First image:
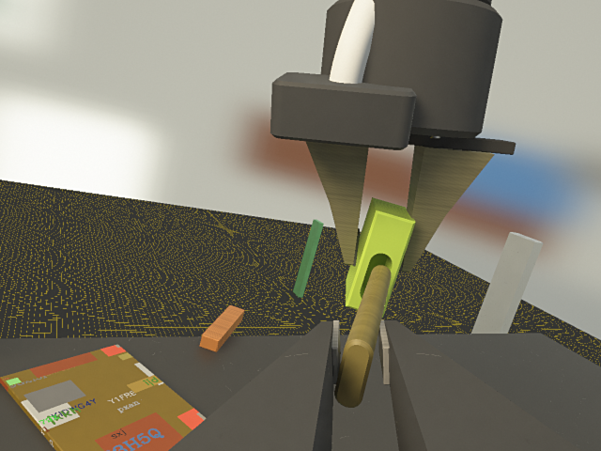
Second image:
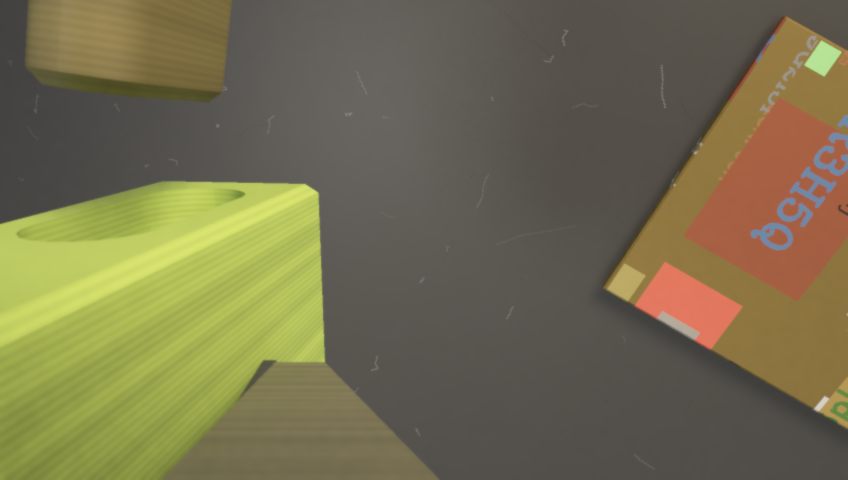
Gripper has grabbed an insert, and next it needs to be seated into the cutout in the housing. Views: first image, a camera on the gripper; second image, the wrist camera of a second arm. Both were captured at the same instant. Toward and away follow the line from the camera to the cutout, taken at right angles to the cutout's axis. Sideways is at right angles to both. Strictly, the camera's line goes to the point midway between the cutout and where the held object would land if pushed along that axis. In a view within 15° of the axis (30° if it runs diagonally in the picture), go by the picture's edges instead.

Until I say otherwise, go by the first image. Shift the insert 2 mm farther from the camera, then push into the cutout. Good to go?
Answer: No. That move goes the wrong way. Swing the insert's tail end 9.4° right, pivoting on its leading end. Roll it 4.8° clockwise, as seen from its tail end. Shift the insert 2 mm closer to the camera. Then push it straight in.
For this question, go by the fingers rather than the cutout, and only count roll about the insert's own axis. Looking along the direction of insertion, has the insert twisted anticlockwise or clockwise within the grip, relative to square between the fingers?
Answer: clockwise
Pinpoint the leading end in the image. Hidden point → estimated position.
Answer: (377, 288)
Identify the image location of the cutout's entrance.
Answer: (375, 278)
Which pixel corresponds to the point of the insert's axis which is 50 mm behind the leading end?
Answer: (363, 338)
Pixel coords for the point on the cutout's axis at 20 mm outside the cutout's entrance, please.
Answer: (378, 292)
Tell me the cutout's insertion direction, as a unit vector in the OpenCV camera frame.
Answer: [0.11, -0.20, 0.97]
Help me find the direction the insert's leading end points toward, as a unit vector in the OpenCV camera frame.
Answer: [0.27, -0.22, 0.94]
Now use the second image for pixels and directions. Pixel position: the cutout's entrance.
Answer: (147, 209)
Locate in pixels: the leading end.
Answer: (137, 94)
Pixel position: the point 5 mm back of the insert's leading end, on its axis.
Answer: (141, 38)
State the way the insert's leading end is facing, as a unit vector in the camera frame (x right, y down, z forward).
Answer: [-0.15, 0.97, 0.17]
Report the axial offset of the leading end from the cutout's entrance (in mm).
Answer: 10 mm
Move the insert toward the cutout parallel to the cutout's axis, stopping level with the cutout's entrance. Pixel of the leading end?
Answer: (147, 207)
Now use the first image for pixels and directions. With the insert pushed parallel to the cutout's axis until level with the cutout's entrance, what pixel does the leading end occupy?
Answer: (376, 281)
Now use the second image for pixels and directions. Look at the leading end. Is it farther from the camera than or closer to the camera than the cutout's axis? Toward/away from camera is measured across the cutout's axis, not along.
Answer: farther
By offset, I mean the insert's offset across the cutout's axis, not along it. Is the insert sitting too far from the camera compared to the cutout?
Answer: Yes
